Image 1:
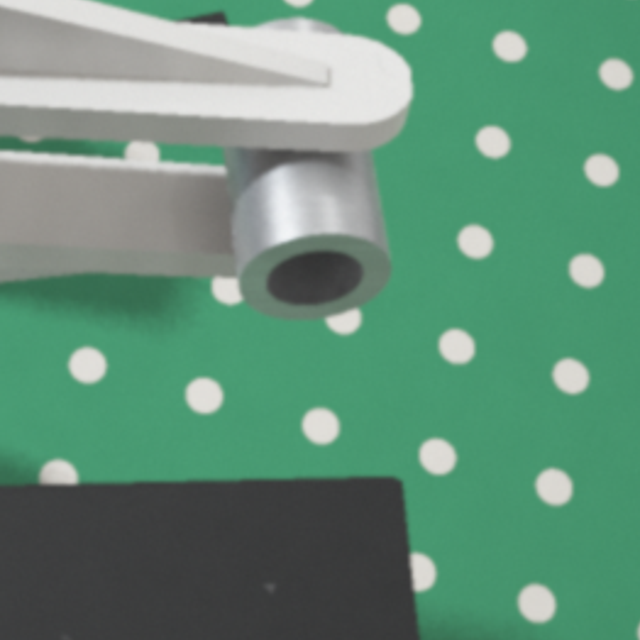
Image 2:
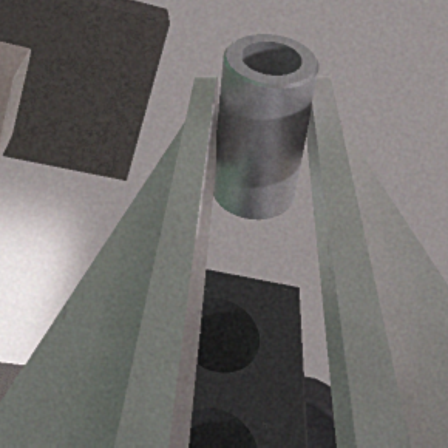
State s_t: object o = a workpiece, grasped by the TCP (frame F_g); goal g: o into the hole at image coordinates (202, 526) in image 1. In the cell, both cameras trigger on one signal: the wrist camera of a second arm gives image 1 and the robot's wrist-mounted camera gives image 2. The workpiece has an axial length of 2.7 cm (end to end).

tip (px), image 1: (314, 278)
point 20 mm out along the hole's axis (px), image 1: (190, 322)
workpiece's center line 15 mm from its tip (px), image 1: (297, 157)
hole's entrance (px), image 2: (219, 333)
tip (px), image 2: (253, 188)
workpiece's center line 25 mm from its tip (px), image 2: (269, 71)
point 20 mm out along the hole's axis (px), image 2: (250, 262)
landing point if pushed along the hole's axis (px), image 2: (218, 277)
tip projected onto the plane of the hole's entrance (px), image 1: (336, 526)
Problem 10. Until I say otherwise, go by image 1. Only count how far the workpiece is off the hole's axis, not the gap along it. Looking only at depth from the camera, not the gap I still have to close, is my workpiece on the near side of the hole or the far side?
It's on the far side.
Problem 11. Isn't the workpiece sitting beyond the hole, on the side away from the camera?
Yes
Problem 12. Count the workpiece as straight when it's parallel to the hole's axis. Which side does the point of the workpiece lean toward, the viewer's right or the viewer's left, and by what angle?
The viewer's right, 1.8°
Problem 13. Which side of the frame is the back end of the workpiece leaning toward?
Left
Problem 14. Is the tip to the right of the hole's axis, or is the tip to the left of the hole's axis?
right
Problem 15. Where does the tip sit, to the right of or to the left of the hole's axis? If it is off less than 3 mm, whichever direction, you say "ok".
right
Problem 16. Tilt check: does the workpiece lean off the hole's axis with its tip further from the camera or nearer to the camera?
nearer
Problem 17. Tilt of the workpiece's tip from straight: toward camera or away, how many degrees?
Toward, 10.3°
